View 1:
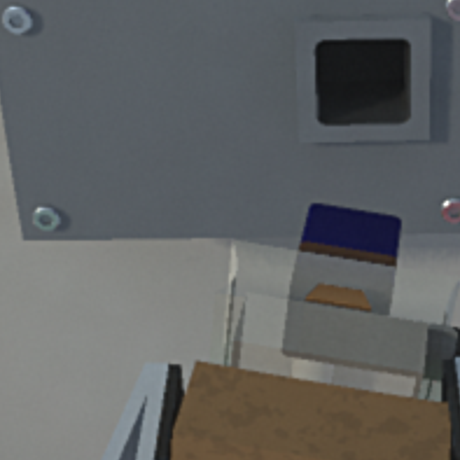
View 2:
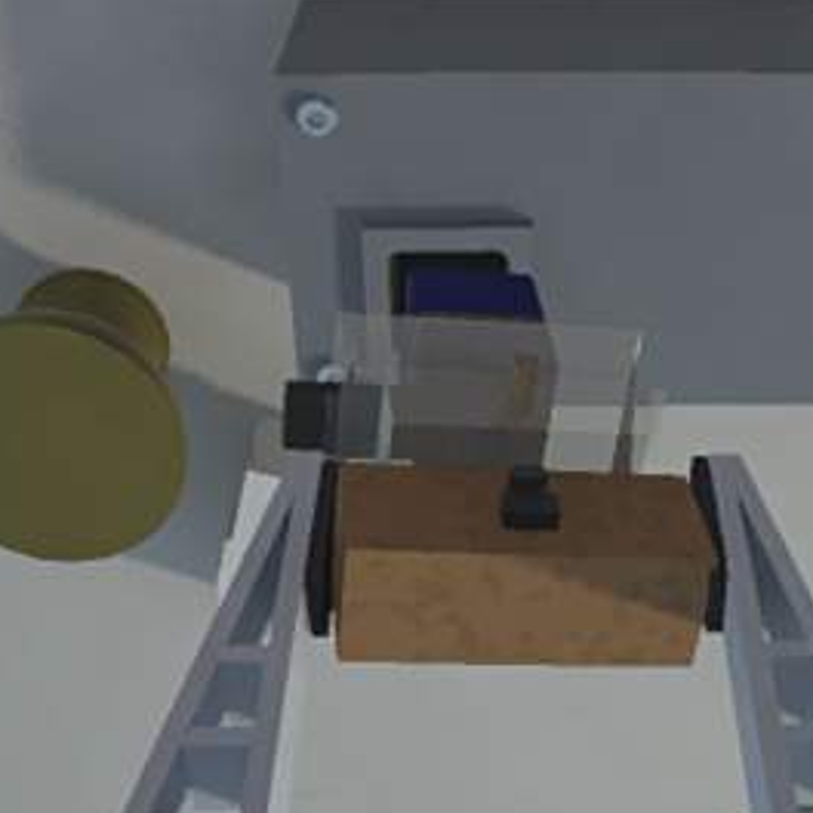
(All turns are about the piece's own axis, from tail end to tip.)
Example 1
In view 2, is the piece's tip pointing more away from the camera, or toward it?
Away

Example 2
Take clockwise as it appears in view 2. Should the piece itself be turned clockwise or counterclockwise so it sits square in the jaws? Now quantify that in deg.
8 degrees counterclockwise

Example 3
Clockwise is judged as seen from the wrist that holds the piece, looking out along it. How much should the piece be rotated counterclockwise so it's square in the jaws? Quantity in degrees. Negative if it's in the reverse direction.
8

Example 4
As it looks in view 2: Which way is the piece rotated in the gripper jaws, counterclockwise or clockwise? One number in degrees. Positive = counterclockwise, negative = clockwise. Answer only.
-8

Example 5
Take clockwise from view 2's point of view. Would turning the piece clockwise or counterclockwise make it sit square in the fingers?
Counterclockwise
